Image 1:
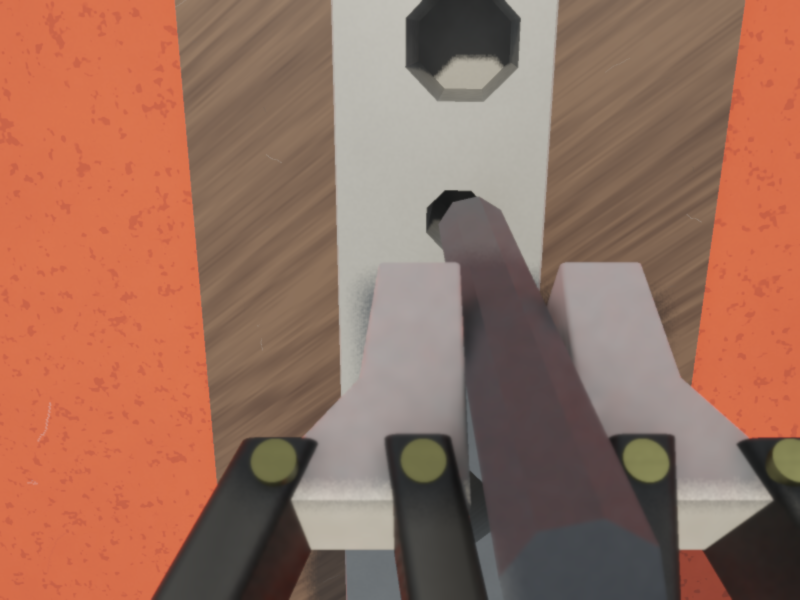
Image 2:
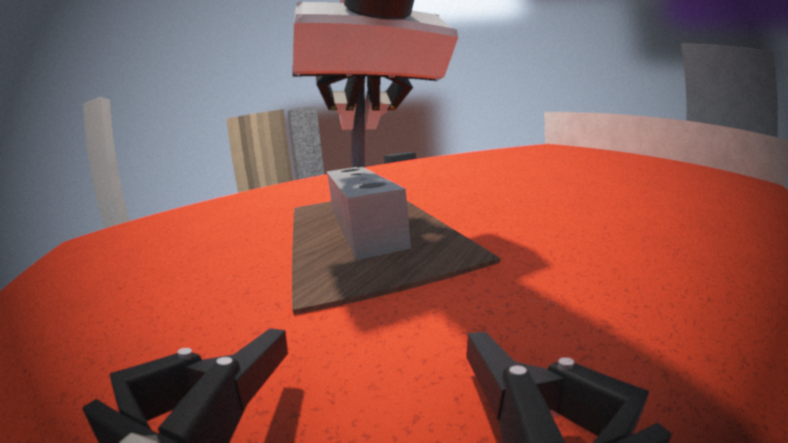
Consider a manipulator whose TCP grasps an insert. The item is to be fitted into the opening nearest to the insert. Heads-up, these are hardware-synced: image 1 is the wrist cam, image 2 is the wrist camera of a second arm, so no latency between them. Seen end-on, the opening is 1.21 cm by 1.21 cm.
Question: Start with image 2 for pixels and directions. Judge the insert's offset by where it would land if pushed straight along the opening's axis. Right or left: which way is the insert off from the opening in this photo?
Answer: It's off to the right.
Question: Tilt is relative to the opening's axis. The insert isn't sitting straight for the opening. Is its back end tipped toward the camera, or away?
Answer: Toward
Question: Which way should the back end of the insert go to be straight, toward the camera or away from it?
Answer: Away from the camera, by 2°.
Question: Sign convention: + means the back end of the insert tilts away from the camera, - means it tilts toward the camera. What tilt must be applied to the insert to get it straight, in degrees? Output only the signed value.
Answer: +2
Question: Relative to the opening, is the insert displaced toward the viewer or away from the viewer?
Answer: Away from the viewer
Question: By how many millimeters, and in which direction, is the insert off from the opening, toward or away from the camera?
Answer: 1 mm away from the camera
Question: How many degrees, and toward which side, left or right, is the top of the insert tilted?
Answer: 6 degrees, right
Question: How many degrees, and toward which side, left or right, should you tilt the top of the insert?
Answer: 6 degrees, left
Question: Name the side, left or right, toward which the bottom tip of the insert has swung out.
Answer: left
